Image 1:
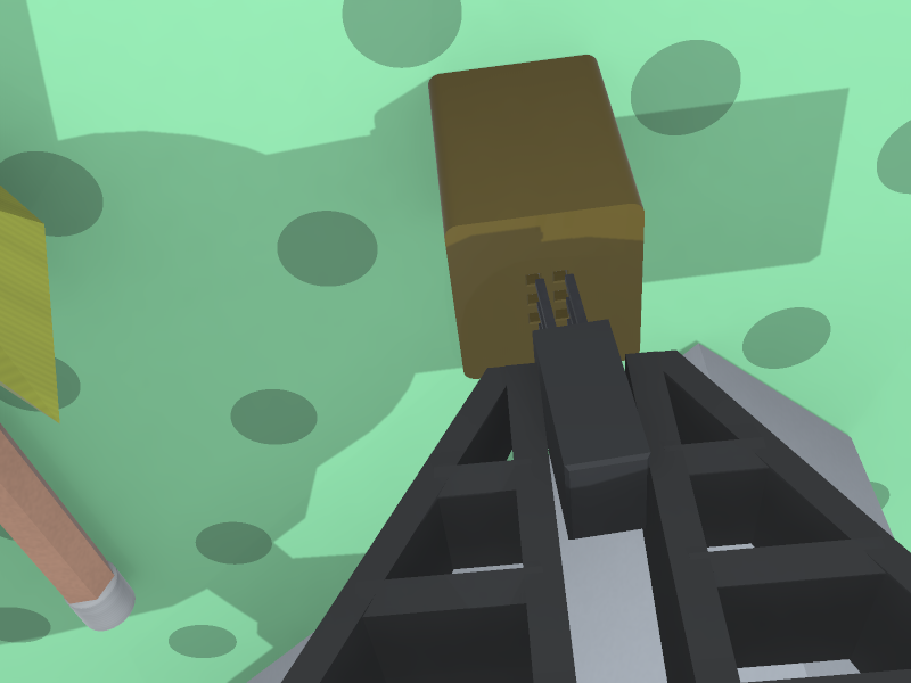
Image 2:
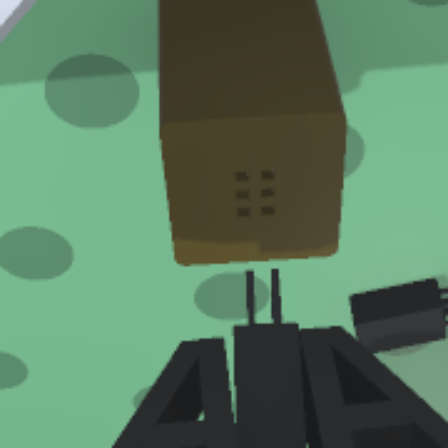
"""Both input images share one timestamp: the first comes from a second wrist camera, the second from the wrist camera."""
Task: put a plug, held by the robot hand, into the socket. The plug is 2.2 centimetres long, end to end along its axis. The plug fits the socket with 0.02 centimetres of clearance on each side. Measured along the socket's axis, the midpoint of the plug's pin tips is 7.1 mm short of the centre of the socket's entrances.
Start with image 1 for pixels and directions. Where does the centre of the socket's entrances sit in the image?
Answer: (548, 297)

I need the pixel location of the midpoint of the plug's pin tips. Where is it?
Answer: (555, 302)

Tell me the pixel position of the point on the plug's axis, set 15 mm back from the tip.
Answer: (589, 430)

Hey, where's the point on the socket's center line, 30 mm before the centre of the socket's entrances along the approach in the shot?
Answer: (602, 569)

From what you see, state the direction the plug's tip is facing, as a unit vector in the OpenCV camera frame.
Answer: [-0.11, -0.68, 0.73]

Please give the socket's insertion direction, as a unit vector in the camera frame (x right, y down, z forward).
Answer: [-0.08, -0.72, 0.69]

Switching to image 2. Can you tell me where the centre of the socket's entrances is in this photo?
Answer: (255, 194)

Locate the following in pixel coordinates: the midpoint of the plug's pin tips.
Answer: (262, 287)

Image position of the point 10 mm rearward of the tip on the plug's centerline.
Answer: (266, 370)

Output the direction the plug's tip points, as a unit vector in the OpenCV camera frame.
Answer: [0.03, -0.82, 0.58]

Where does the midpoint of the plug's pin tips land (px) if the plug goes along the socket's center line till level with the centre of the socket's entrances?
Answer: (257, 236)

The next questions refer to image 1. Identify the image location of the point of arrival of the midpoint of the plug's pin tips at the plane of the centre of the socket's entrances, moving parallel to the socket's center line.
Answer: (544, 248)

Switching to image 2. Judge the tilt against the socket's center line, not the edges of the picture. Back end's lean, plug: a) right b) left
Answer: b

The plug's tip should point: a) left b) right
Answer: a

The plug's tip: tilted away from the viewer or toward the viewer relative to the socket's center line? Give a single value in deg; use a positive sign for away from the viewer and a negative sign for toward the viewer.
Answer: -2

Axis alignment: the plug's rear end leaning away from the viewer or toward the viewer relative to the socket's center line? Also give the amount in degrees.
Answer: 2° away

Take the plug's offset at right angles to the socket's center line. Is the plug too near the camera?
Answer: No

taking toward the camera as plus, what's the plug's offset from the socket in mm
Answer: -6.3 mm
